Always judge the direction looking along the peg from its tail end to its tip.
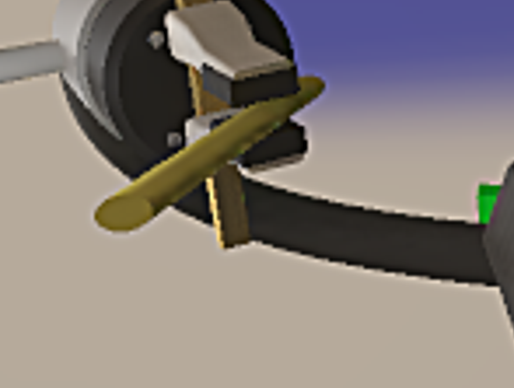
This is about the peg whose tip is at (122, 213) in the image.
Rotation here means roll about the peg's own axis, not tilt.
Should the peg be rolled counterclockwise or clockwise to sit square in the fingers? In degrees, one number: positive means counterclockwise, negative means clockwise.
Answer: 15.9
